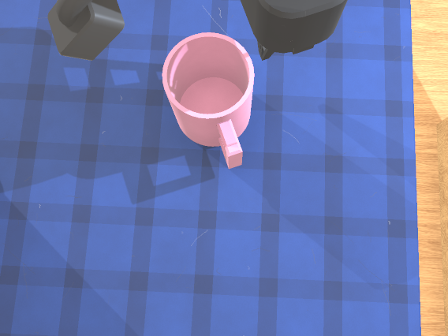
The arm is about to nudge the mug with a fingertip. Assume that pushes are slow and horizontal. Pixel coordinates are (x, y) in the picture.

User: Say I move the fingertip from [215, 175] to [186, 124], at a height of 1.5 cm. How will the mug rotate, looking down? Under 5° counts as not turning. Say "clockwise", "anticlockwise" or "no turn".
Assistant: clockwise
